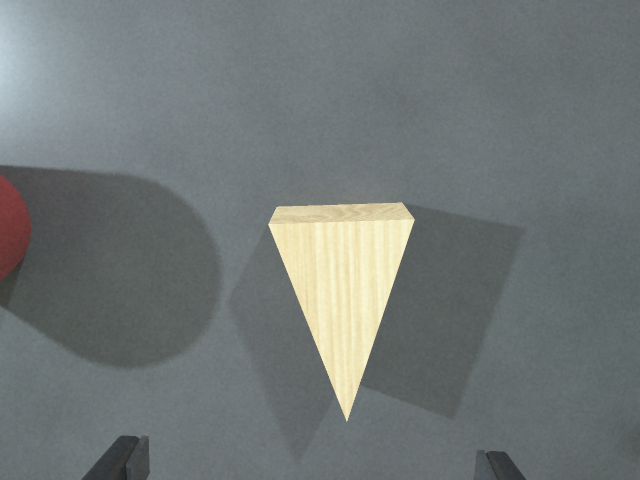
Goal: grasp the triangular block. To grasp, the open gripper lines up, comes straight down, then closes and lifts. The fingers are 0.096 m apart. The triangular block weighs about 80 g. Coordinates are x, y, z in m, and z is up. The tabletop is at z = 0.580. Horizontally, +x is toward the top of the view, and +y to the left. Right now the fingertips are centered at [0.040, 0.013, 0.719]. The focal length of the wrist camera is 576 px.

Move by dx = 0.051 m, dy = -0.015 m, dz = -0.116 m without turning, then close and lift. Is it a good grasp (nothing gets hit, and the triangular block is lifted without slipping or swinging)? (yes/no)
yes

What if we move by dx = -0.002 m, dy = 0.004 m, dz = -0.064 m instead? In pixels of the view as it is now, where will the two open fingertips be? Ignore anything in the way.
[186, 363] and [423, 373]

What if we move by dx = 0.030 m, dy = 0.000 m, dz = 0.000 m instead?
[142, 360] and [480, 375]

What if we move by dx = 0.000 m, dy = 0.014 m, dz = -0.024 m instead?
[131, 411] and [416, 423]
